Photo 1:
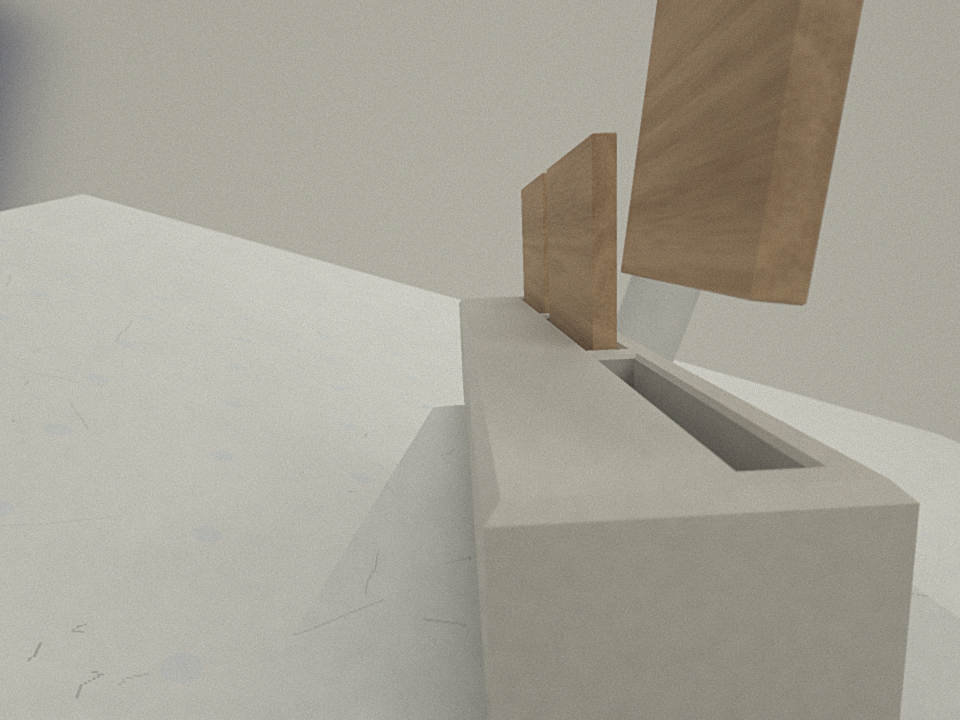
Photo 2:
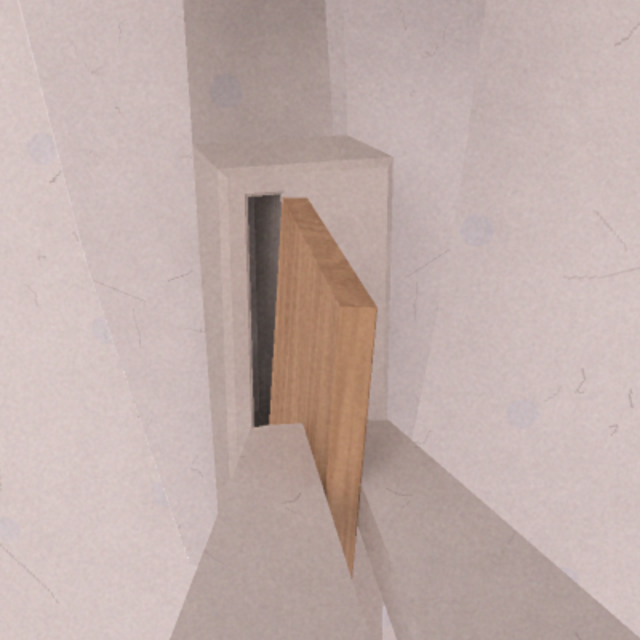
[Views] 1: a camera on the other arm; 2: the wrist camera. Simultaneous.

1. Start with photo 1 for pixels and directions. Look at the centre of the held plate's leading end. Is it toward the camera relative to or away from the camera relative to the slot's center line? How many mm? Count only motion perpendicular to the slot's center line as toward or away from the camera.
toward, 3 mm

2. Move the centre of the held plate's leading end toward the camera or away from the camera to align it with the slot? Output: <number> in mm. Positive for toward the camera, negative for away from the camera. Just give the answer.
-3

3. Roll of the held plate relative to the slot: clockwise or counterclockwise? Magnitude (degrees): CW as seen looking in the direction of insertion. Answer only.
clockwise, 4°

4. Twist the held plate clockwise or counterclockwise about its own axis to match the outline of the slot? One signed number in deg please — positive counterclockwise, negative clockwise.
4

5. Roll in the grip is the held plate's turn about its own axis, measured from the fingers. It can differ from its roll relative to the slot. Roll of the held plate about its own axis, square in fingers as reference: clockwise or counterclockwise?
clockwise

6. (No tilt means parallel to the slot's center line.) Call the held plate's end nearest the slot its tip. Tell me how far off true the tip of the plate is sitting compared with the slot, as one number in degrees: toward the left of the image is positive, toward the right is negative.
7°

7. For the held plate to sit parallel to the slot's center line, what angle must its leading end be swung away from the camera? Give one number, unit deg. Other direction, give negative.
2

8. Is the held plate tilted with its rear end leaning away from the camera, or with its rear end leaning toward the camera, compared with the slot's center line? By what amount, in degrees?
away, 2°
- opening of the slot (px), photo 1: (669, 392)
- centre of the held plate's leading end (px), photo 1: (680, 283)
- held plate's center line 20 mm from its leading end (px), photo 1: (712, 77)
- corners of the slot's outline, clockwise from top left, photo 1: (596, 356), (634, 354), (814, 464), (740, 468)
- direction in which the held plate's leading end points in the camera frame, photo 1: [-0.10, 0.98, 0.18]
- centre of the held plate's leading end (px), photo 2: (285, 340)
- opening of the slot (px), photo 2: (268, 334)
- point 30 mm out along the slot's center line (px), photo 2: (316, 402)
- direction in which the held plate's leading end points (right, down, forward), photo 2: [-0.07, -0.35, 0.94]
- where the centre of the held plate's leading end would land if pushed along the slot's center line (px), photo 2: (268, 316)
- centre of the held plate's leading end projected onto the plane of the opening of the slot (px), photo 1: (678, 399)

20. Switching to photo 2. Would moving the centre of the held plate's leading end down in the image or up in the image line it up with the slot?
down

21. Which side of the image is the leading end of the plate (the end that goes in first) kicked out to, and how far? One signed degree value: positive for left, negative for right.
-8°
